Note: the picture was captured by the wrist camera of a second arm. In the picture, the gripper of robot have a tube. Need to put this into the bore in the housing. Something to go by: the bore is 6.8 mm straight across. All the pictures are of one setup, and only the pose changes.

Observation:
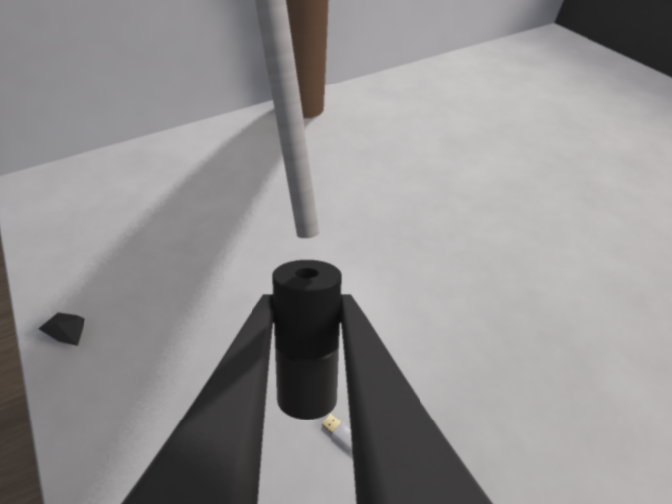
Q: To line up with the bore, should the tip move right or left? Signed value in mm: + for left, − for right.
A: 0.3
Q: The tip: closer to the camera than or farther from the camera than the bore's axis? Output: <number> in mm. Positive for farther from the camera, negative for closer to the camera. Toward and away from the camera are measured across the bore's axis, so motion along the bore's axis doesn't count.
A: 0.0

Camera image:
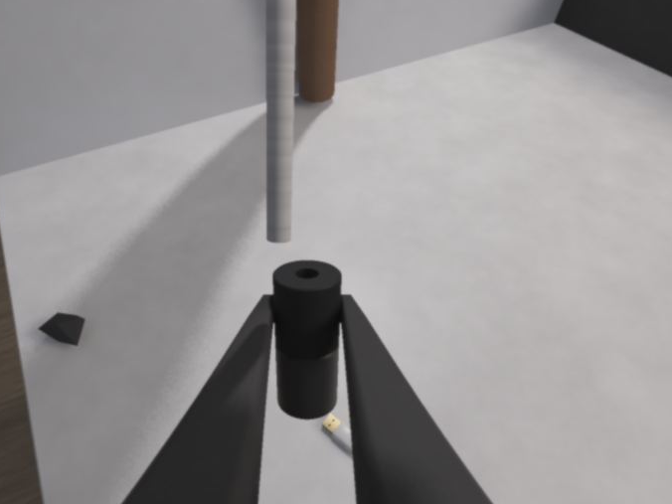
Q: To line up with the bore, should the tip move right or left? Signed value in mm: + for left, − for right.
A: -7.4
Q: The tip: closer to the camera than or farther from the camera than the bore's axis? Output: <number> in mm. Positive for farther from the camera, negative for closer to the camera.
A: -7.2
